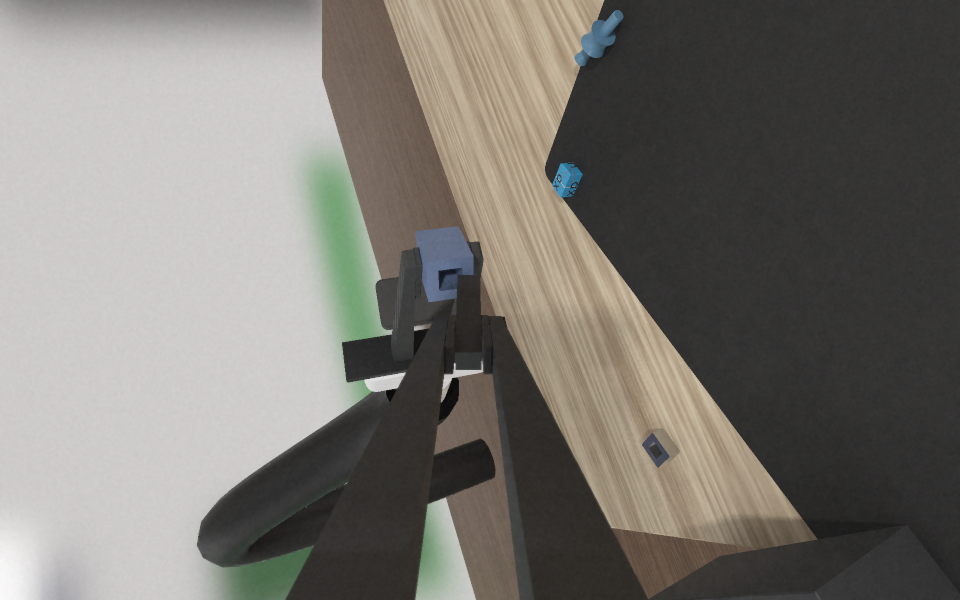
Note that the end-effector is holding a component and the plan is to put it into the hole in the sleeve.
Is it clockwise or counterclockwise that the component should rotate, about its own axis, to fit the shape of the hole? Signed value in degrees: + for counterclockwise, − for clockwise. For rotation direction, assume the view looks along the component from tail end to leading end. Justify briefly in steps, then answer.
Across its leading end, its midline runs from (457, 283) to (479, 283)
Matched to the hole, that would run from (457, 283) to (479, 283)
So it's rolled about 0°
Final answer: 0
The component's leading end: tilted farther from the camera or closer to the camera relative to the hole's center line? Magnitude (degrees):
2° closer
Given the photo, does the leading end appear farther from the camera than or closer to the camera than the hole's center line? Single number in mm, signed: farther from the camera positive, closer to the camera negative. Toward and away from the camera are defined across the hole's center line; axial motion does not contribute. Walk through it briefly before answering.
Leading end at (468, 283), hole at (450, 279)
Gap along the axis ≈ 2.9 mm
Pushed straight in, it lands at (466, 279)
Its miss has a component of 6.1 px farther from the camera
Scale that way ≈ 2.25 px/mm
Offset = 6.1 / 2.25 = 2.7 mm
Final answer: 2.7
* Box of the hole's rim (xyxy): [438, 267, 462, 291]
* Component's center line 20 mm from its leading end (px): (468, 321)
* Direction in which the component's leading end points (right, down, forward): [-0.02, -0.66, 0.75]
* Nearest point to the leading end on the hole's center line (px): (452, 283)
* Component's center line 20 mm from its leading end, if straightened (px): (483, 315)
